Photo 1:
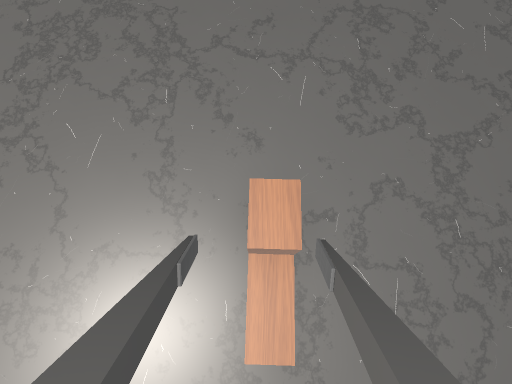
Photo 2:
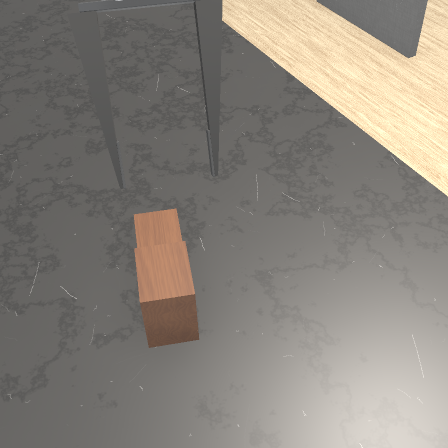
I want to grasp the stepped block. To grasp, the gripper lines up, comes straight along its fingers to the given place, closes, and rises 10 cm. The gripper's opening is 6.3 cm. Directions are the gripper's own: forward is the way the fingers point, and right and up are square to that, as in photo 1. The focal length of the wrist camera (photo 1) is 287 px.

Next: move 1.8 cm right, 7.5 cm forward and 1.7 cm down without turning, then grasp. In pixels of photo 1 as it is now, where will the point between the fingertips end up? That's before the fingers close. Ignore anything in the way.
[279, 228]

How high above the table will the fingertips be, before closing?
4.4 cm

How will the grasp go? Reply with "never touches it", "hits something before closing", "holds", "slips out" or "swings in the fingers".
holds

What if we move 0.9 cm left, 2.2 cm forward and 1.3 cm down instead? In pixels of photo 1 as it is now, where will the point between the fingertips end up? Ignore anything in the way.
[241, 249]

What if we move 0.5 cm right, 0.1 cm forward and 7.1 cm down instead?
[262, 357]
